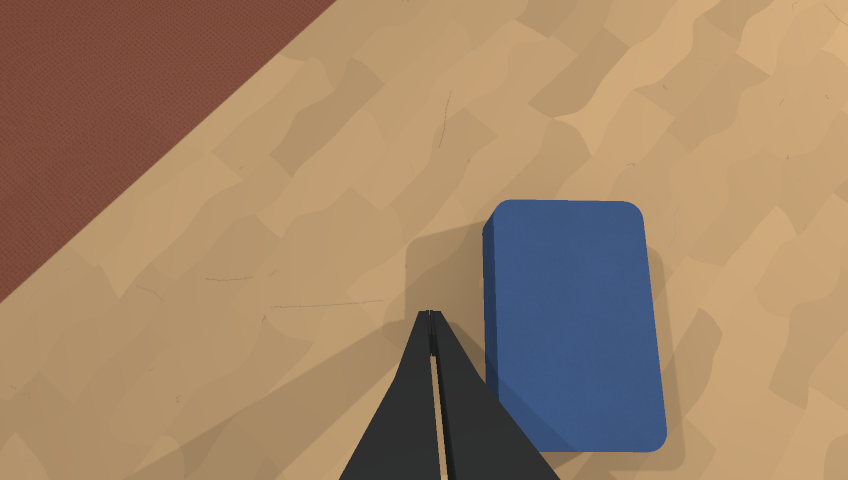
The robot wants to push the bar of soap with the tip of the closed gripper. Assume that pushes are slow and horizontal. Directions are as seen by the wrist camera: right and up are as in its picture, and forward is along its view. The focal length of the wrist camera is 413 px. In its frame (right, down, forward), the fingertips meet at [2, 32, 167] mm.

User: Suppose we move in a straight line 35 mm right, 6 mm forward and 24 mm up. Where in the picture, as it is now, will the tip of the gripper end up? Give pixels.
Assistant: [512, 261]

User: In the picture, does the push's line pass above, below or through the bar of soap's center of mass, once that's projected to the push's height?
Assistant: Above it

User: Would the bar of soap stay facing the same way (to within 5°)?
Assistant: No.
